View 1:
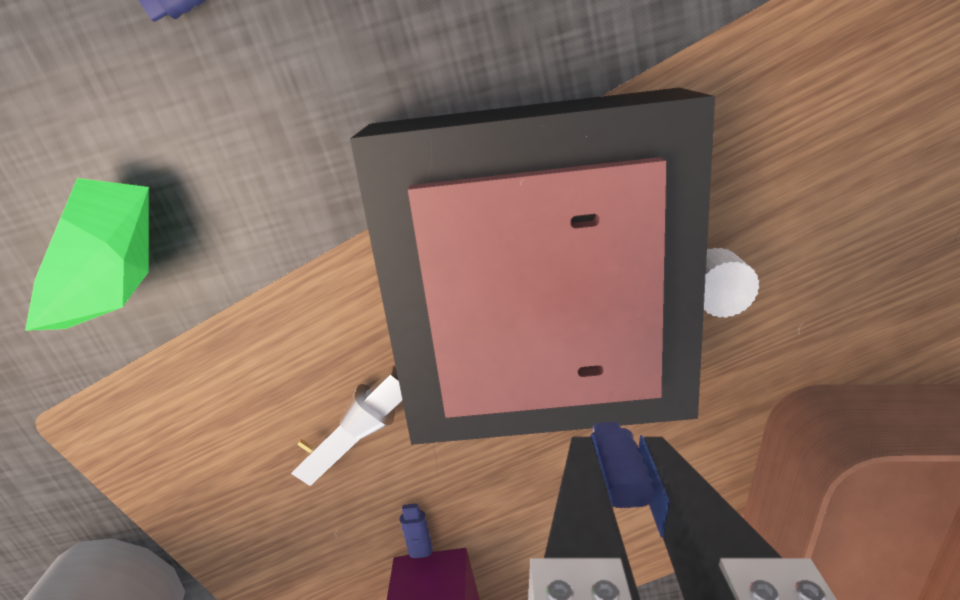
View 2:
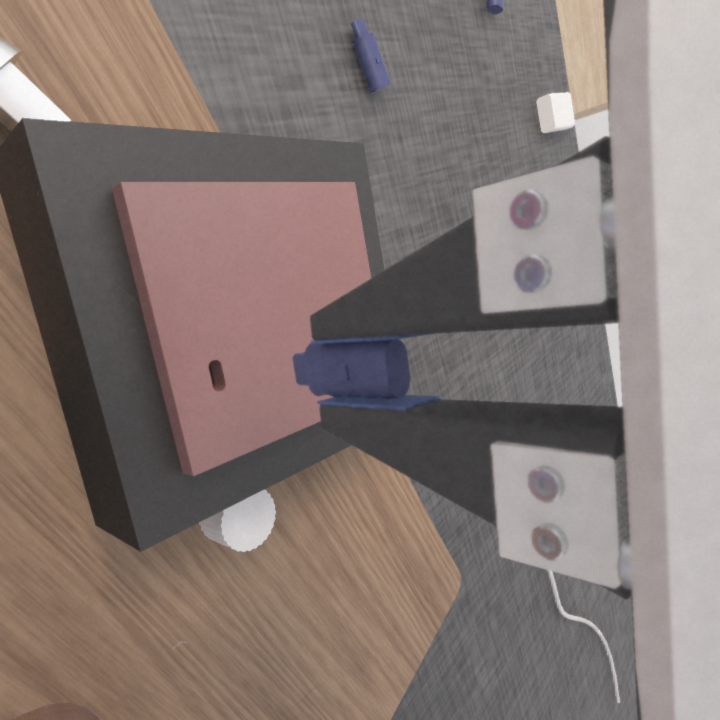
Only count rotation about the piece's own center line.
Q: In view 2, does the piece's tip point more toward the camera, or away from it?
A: Away

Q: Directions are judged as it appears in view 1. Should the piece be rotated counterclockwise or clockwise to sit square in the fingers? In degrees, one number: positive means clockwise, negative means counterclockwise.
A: 4

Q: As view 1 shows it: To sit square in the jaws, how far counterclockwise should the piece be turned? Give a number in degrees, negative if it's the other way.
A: -4
